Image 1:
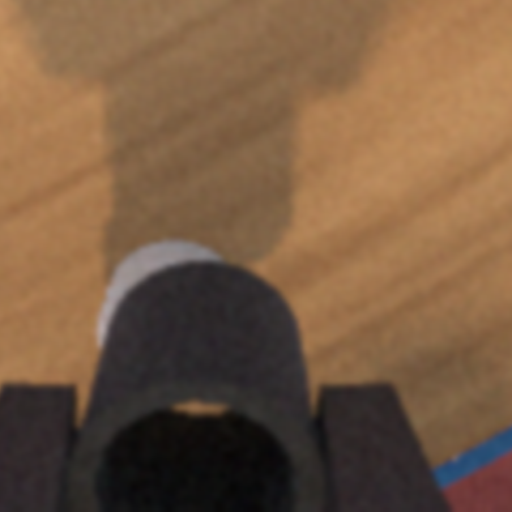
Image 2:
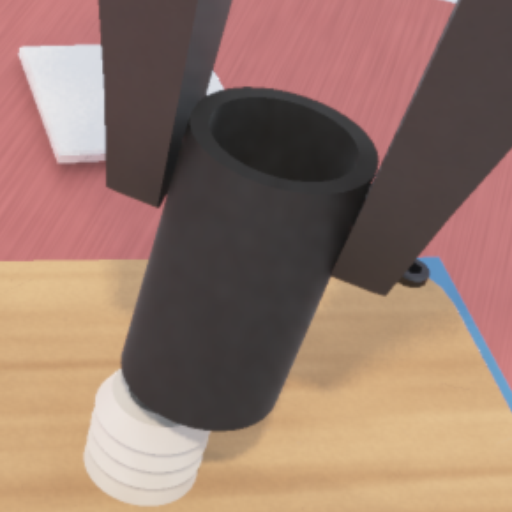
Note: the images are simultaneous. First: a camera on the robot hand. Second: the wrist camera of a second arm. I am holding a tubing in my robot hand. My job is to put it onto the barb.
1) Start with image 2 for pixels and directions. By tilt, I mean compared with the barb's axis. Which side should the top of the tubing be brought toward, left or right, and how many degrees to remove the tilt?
Left, 2°
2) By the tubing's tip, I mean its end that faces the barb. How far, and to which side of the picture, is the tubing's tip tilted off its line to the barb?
2° to the left
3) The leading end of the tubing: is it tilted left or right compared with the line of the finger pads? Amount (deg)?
Right, 1°
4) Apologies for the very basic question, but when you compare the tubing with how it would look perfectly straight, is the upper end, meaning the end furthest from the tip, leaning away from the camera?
Yes
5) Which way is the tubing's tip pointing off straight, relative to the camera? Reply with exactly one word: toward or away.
toward
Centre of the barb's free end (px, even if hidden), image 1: (166, 347)
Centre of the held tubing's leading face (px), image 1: (203, 346)
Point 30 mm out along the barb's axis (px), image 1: (139, 483)
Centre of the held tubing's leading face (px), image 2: (198, 375)
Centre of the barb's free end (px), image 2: (159, 392)
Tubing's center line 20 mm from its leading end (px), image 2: (245, 245)
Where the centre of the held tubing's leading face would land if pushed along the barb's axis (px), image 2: (193, 394)
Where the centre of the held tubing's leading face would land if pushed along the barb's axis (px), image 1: (204, 333)
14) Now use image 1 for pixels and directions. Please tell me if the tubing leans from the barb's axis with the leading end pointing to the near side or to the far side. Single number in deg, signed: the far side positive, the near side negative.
4
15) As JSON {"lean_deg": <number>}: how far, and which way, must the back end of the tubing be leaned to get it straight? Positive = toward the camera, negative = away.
{"lean_deg": -4}
